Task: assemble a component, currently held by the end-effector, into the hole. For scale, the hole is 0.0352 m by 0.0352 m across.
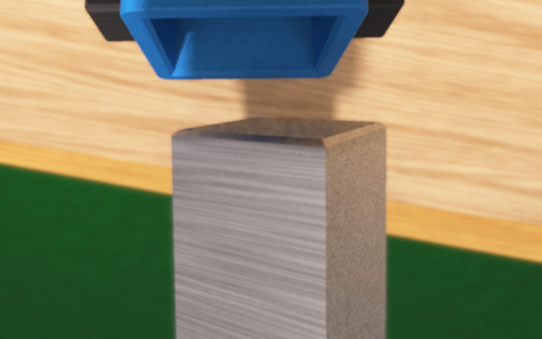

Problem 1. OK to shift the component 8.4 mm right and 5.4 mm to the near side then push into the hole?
Not yet. That move goes the wrong way. Swing the component's rear end 17 degrees to the near side, pivoting on its leading end. Roll it 33 degrees clockwise, as seen from its rear end. Shift the component 8.4 mm left and 5.4 mm to the near side. Then push it straight in.
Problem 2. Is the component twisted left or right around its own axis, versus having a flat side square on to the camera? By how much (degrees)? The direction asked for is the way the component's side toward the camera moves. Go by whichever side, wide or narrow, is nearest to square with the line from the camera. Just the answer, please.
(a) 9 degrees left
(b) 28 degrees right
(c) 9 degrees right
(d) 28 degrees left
d
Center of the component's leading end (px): (283, 125)
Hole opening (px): (243, 51)
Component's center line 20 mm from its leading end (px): (284, 214)
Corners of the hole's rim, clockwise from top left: (147, 20), (339, 17), (313, 73), (174, 75)
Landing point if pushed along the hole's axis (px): (281, 57)
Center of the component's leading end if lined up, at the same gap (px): (244, 121)
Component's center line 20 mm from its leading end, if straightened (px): (285, 218)
